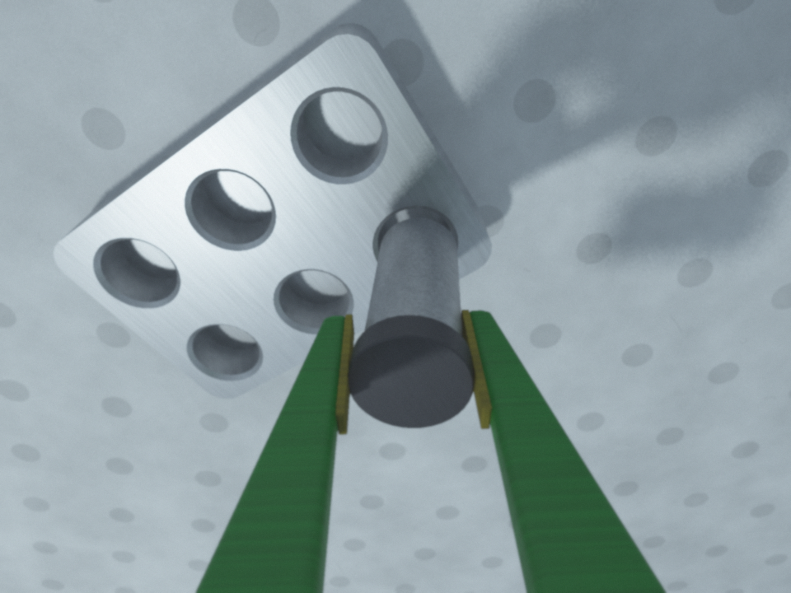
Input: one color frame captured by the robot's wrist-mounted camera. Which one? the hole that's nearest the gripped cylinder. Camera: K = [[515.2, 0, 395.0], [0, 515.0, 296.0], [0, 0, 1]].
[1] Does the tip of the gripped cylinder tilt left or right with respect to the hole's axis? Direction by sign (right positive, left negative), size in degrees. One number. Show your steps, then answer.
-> Tip at [418, 251]
50 mm back along its center line: [413, 330]
If it were straight, that would be at [427, 330]
The difference has a component of 14.2 px left
At about 3.23 px/mm, that's 14.2 / 3.23 = 4.4 mm
Its back end leans asin(4.4 / 50) = 5° that way, so its tip points right
So: 5
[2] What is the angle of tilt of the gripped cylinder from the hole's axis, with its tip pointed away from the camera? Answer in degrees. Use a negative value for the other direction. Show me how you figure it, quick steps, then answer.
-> If it were straight, the gripped cylinder would be seen about 30° from end-on
It's seen about 29° from end-on
Its back end leans 30 - 29 = 1° towards the camera, so its tip points away from the camera
So: 1
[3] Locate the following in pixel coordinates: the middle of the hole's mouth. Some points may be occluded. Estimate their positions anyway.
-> [415, 245]
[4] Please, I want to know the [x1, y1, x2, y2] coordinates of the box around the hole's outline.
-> [377, 210, 453, 277]
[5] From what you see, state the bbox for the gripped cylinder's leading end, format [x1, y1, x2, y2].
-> [384, 219, 453, 280]
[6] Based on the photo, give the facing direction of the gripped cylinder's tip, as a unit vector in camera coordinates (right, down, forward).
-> [0.07, -0.56, 0.82]
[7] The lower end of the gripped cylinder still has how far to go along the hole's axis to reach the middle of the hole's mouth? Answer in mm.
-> 4.6 mm
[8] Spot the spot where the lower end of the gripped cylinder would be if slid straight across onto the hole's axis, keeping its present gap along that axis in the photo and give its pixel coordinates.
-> [416, 250]
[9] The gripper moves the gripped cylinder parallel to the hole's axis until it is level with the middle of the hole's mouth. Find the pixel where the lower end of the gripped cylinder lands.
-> [418, 245]
